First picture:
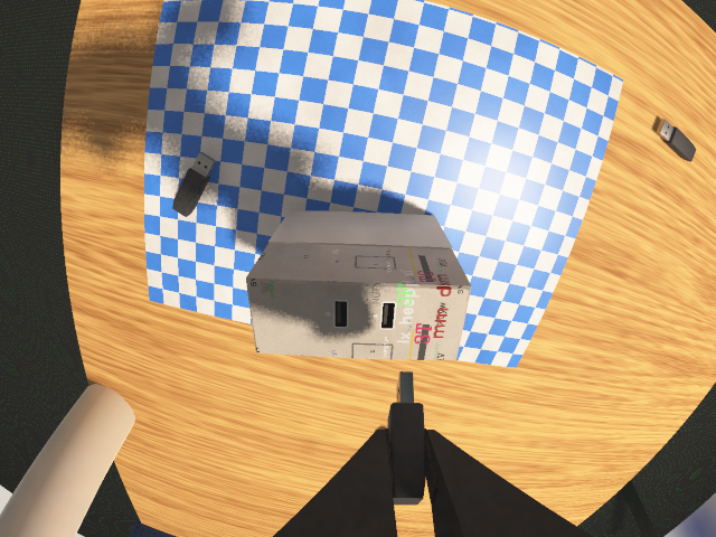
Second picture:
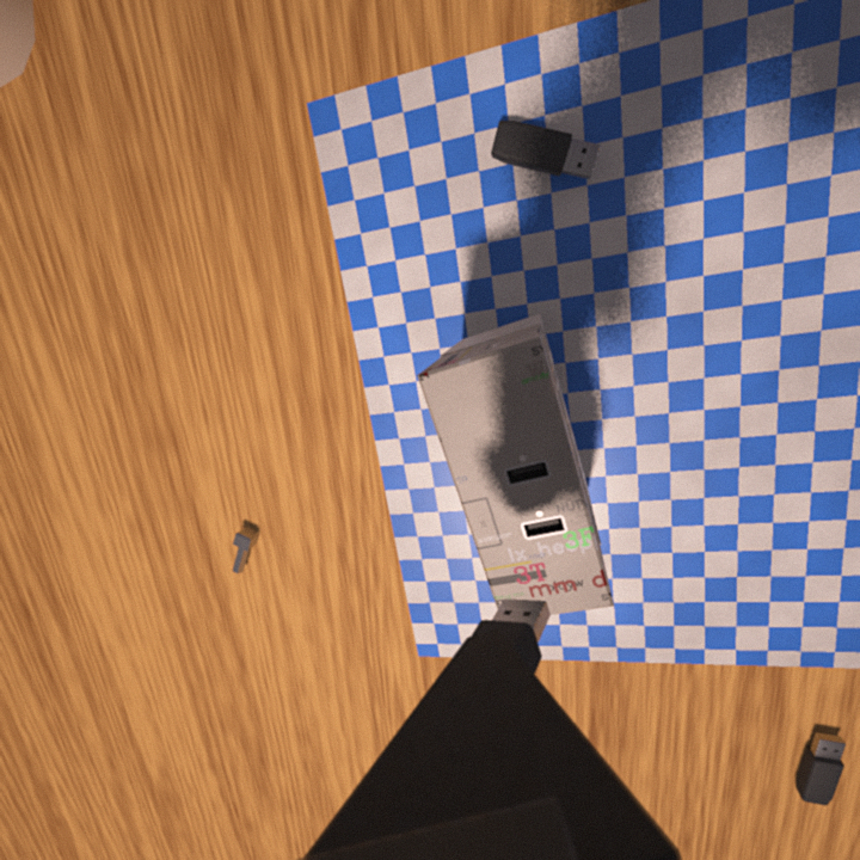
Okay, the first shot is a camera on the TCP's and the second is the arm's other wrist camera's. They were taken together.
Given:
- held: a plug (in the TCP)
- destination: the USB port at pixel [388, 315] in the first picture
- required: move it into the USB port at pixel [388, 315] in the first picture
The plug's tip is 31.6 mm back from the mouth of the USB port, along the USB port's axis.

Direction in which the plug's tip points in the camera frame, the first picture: [0.05, -0.69, 0.72]
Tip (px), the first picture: (404, 380)
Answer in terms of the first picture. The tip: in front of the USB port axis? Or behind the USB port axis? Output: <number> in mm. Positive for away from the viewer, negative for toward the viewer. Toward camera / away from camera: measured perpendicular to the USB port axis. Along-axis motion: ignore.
6.7
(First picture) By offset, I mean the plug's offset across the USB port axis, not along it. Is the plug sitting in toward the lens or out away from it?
out
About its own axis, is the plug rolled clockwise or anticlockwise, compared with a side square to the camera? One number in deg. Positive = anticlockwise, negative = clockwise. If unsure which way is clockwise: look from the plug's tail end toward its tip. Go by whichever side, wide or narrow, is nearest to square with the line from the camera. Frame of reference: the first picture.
-7.3
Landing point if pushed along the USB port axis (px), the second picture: (529, 544)
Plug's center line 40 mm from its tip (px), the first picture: (405, 494)
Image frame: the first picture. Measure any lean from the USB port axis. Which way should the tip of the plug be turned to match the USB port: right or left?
Left
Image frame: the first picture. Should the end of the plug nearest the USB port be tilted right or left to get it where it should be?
left
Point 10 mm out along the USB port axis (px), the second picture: (544, 543)
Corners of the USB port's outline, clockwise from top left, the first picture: (383, 302), (394, 303), (392, 328), (381, 328)
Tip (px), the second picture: (527, 606)
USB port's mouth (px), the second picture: (543, 527)
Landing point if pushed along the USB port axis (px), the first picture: (398, 328)
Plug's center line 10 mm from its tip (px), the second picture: (513, 632)
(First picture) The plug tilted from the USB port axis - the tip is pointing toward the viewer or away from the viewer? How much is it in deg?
Toward, 17.3°
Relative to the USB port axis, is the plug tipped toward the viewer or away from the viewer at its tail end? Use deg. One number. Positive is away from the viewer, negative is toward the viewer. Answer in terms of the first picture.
17.3
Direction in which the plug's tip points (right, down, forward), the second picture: [0.49, -0.34, 0.80]
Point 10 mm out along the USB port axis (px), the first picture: (389, 329)
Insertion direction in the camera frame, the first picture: [0.03, -0.44, 0.90]
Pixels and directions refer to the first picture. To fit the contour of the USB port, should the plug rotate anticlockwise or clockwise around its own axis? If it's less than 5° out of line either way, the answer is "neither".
neither
